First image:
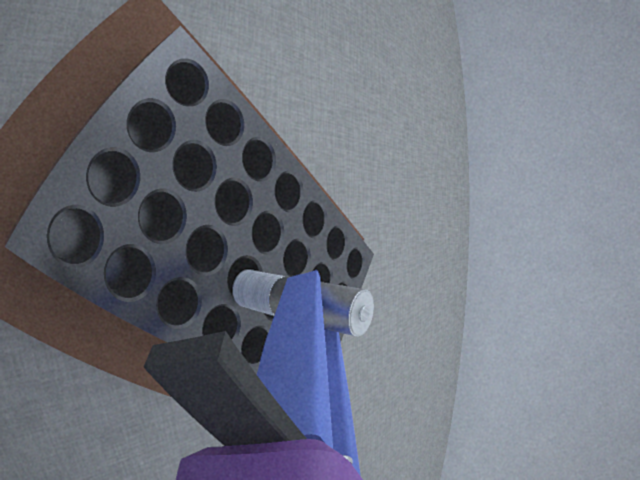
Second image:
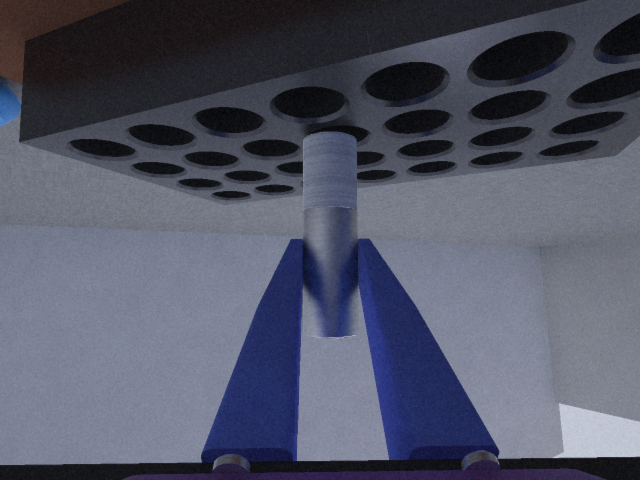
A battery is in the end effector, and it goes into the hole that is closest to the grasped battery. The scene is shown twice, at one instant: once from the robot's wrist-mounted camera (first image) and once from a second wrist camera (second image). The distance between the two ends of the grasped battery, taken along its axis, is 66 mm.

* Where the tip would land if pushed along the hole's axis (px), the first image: [244, 287]
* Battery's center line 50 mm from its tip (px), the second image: [330, 287]
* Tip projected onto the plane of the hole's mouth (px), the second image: [329, 135]

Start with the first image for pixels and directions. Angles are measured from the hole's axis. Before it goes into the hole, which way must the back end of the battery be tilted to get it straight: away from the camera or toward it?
The back end must be tilted 2° toward the camera.

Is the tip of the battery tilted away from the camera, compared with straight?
No

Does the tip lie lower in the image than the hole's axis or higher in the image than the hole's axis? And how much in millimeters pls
Lower, 4.7 mm
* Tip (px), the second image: [329, 140]
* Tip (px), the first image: [246, 288]
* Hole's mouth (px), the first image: [245, 278]
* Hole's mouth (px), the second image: [339, 138]
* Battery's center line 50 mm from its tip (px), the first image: [330, 306]
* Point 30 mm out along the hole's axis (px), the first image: [289, 287]
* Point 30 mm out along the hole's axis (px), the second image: [342, 223]

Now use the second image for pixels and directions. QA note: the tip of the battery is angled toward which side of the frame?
Right
